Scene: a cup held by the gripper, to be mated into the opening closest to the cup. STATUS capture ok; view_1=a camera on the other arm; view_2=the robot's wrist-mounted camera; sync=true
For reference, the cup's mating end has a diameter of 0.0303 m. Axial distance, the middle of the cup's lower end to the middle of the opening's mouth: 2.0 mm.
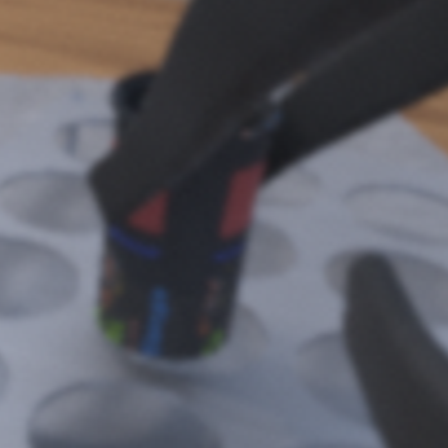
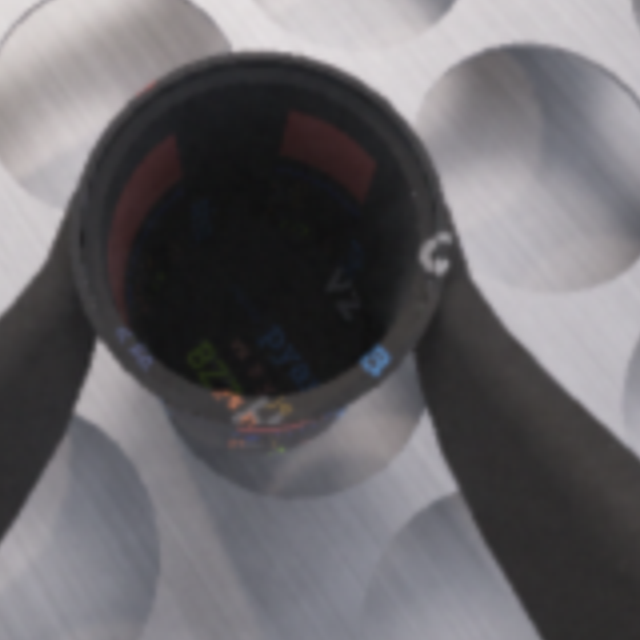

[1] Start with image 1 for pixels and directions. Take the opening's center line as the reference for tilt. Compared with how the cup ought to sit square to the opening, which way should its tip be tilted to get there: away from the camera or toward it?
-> Toward it
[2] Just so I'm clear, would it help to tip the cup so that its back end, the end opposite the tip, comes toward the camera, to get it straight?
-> No
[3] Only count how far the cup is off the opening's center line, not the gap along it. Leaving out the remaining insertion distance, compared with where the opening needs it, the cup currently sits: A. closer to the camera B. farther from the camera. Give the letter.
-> A
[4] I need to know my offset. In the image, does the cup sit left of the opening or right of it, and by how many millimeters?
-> Left of it, 4.6 mm
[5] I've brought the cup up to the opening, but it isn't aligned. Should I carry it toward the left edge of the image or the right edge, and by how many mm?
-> The right edge, 4.6 mm
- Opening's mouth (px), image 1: [183, 324]
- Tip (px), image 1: [163, 319]
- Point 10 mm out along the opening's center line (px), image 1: [189, 286]
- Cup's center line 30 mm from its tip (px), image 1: [180, 200]
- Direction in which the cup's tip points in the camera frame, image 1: [-0.10, 0.93, 0.34]
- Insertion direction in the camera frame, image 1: [-0.12, 0.94, 0.31]
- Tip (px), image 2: [255, 332]
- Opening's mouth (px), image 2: [294, 345]
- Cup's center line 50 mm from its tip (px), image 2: [259, 234]
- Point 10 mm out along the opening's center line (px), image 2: [299, 329]
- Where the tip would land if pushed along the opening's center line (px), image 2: [255, 335]
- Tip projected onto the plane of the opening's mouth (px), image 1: [161, 327]
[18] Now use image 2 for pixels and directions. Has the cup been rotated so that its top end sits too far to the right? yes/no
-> no
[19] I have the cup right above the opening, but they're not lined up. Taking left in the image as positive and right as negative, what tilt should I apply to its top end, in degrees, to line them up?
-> -2°
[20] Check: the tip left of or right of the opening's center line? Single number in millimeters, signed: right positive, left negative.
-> -5.2
